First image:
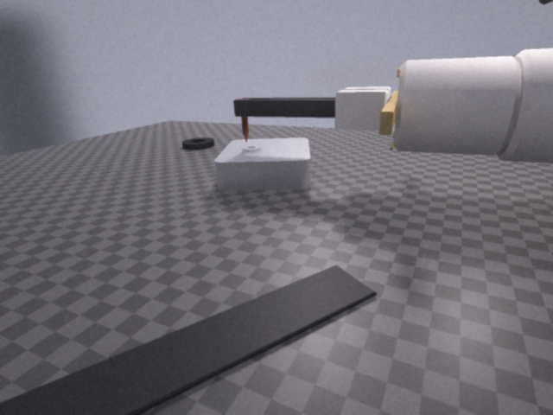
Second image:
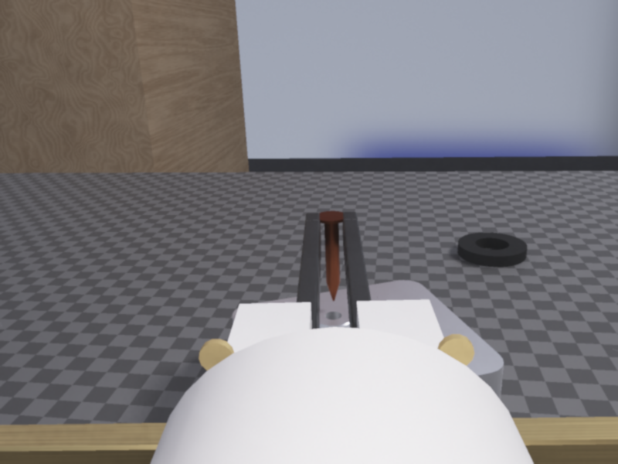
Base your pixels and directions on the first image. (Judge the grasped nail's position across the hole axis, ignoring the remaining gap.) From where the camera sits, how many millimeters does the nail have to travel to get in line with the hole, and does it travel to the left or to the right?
3.5 mm, to the right
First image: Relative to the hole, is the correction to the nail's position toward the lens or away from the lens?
Toward the lens
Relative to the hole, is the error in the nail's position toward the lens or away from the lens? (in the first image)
Away from the lens
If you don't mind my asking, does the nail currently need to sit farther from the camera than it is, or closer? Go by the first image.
closer
